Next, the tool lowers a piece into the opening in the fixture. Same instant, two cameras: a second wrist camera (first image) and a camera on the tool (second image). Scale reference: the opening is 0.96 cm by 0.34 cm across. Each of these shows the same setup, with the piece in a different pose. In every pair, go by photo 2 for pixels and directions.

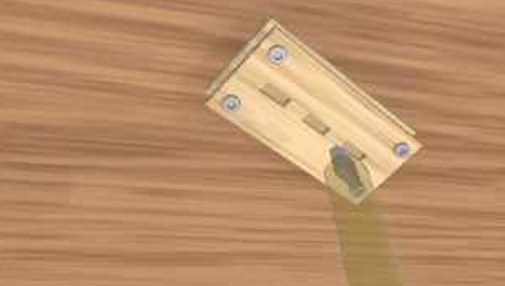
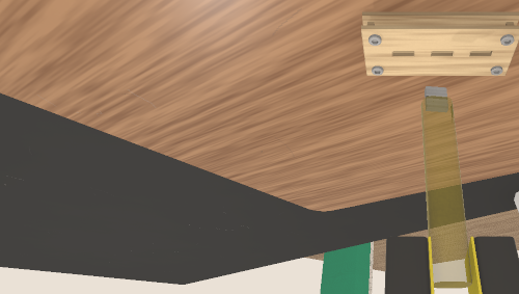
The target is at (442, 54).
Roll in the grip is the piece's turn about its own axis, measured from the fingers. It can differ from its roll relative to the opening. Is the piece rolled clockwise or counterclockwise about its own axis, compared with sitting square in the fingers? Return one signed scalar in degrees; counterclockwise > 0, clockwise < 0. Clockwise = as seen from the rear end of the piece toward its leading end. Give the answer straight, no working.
-7.7
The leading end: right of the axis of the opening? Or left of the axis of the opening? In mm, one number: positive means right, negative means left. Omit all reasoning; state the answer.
-4
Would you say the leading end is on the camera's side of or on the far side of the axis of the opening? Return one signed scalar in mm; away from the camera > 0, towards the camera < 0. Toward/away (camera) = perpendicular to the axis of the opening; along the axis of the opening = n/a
2
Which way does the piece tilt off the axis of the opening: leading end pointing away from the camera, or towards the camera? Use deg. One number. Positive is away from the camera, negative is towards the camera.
3.3
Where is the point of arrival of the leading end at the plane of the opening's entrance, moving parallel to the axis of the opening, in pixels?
(433, 58)

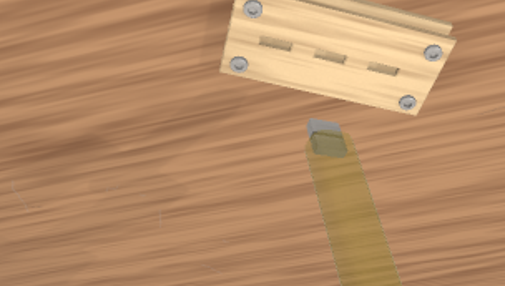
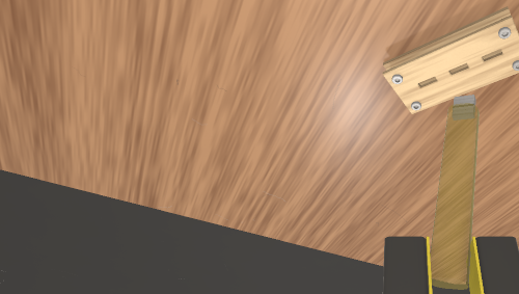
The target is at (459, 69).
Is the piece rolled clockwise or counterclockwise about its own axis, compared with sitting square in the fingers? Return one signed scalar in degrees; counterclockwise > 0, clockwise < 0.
21.3
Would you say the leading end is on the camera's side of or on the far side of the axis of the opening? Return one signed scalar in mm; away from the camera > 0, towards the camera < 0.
-4
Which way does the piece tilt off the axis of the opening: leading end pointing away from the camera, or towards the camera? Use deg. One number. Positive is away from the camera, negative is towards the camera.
-4.2
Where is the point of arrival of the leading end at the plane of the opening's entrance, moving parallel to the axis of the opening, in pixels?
(458, 62)

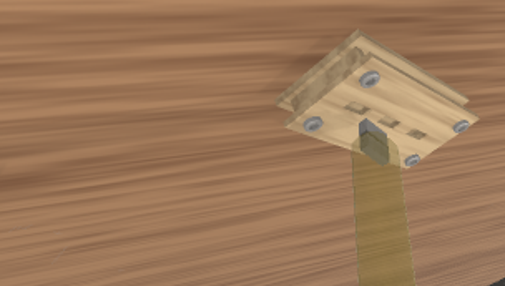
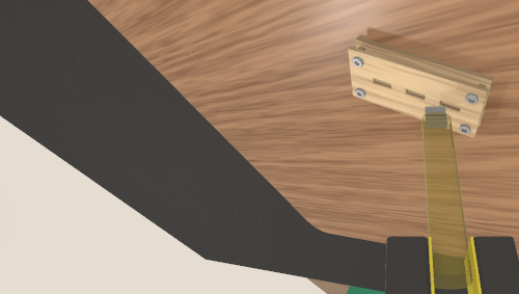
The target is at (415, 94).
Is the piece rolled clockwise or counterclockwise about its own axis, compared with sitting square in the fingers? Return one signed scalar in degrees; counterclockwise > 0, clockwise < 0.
0.0
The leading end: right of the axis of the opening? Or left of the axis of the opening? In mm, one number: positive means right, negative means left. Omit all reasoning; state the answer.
11
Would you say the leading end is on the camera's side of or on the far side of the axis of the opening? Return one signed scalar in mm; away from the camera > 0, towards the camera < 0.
-4
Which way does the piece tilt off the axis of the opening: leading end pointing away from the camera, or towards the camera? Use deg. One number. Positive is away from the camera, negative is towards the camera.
12.0
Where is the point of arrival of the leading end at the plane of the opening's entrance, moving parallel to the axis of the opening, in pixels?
(438, 101)
